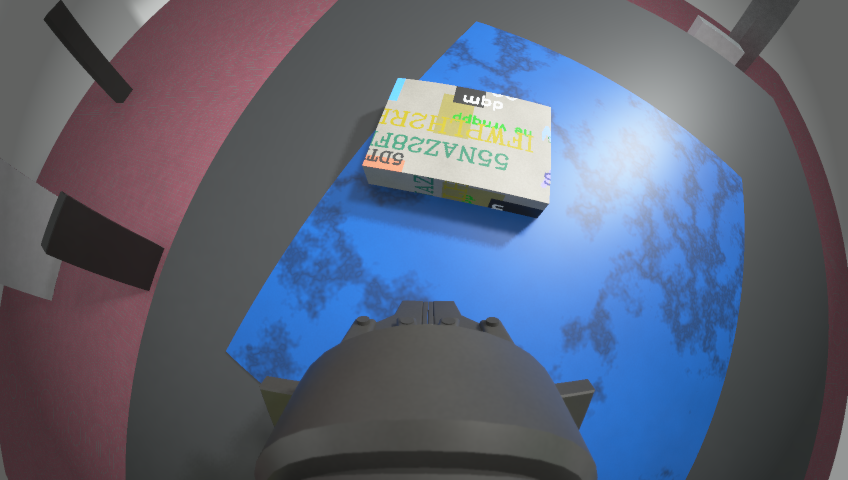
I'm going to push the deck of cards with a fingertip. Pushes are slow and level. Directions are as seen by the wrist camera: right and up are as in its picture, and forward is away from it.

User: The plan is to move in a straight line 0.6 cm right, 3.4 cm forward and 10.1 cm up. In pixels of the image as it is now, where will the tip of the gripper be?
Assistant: (438, 120)

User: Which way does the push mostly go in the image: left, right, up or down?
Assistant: up

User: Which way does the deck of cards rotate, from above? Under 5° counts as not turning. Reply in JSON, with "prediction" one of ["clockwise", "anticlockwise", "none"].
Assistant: {"prediction": "clockwise"}
